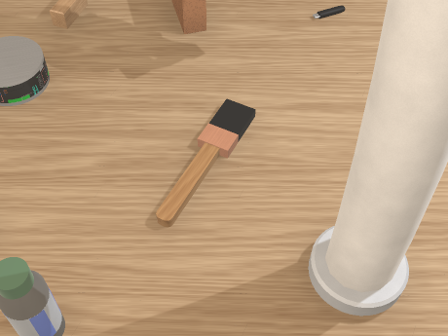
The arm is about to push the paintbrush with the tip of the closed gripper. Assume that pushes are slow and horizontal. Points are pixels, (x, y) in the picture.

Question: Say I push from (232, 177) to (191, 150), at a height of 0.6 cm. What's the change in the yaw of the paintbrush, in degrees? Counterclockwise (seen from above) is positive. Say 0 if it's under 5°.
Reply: -30
